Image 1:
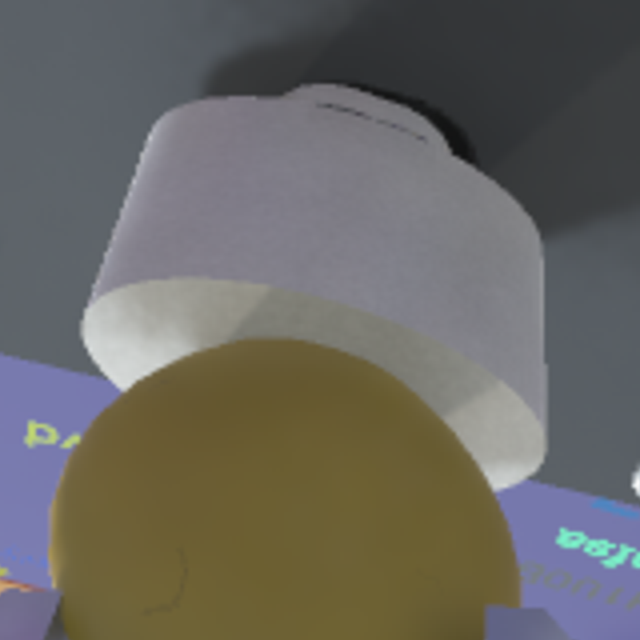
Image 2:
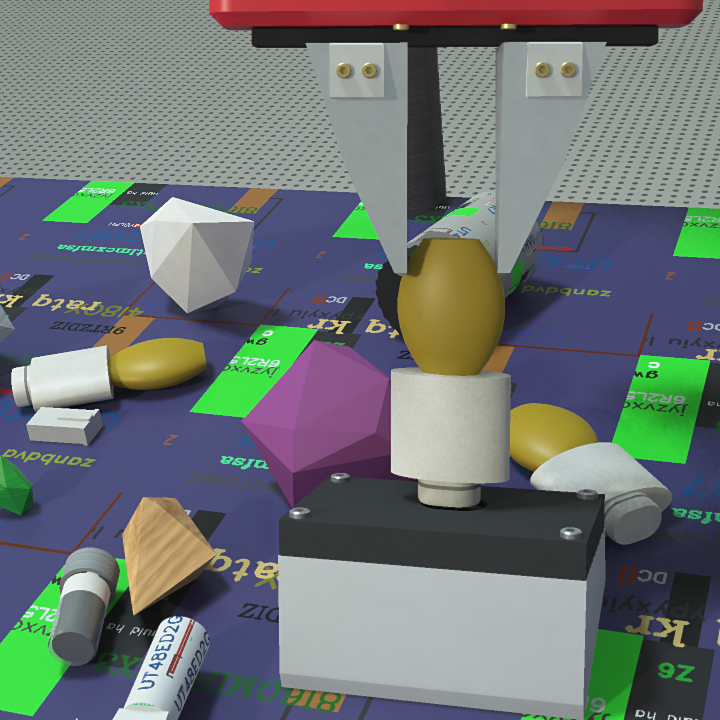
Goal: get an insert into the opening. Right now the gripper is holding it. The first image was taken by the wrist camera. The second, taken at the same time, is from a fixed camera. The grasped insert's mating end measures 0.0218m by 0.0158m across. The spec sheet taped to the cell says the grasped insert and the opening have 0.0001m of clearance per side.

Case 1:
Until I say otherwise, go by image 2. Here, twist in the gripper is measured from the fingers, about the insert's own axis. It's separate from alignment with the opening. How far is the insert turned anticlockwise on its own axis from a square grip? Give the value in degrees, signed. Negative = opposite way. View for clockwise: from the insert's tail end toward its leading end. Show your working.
Across its leading end, its midline runs from (420, 498) to (478, 503)
Square in the fingers, that would run from (419, 500) to (478, 500)
So it's rolled about 17° clockwise
So: -17
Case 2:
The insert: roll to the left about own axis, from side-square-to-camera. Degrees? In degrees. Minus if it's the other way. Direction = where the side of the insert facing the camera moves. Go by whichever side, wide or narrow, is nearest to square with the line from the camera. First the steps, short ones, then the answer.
Across its leading end, its midline runs from (420, 498) to (478, 503)
Square to the camera, that would run from (419, 500) to (478, 501)
So it's rolled about 15° to the left
So: 15
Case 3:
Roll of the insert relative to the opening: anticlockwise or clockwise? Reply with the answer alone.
Clockwise
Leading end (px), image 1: (355, 162)
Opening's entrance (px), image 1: (371, 169)
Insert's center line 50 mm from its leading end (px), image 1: (314, 426)
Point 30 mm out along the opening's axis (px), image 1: (351, 313)
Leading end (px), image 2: (449, 500)
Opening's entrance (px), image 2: (454, 503)
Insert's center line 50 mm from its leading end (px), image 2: (450, 357)
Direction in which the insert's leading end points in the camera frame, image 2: [0.00, 0.99, 0.17]
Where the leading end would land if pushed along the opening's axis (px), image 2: (449, 502)
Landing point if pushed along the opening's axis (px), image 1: (356, 159)
